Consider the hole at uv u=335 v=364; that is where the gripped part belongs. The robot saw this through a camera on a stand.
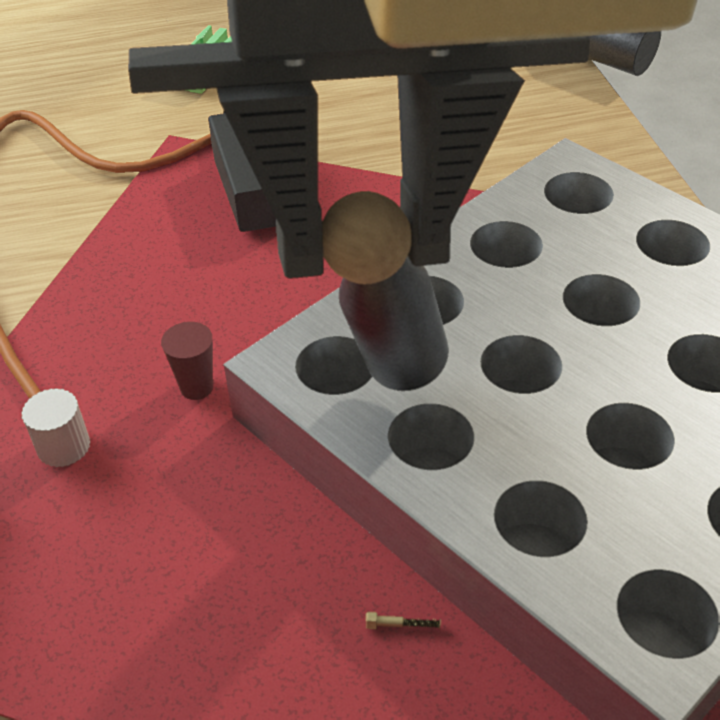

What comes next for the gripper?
Swing the gripped part's top 10° right and 17° farther from the camera, pivoting on its lower end. Move the gripped part 23.4 mm left and 10.3 mm farther from the camera. Then push it straight in.
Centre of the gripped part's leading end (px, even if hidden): [407, 353]
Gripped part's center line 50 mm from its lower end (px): [377, 271]
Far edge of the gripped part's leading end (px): [403, 318]
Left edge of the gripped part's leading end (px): [367, 358]
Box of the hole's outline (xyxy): [295, 336, 375, 394]
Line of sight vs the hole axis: 44°
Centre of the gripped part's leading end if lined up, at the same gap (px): [333, 333]
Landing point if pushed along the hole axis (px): [406, 385]
